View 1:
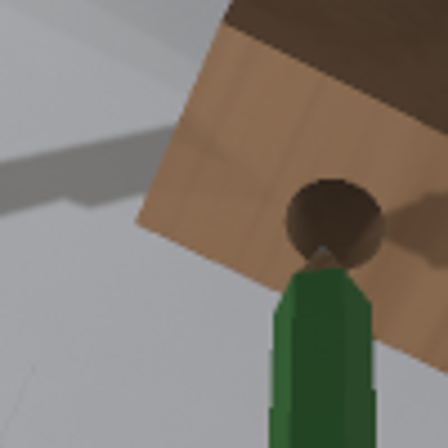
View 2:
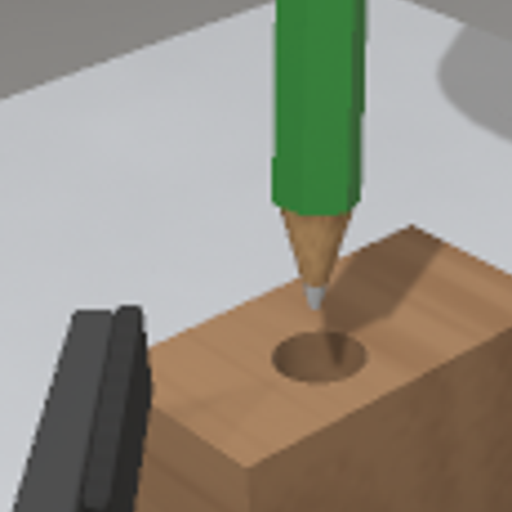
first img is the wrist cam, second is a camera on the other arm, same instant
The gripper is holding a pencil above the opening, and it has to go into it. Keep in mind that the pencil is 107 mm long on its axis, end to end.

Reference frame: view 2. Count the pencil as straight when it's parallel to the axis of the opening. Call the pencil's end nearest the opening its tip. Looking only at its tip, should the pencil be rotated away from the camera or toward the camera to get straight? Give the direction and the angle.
Away from the camera, 8.9°
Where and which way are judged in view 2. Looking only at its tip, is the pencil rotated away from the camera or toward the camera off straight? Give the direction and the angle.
Toward the camera, 8.9°
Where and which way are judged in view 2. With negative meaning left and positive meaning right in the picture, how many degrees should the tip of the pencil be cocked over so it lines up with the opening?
2.4°
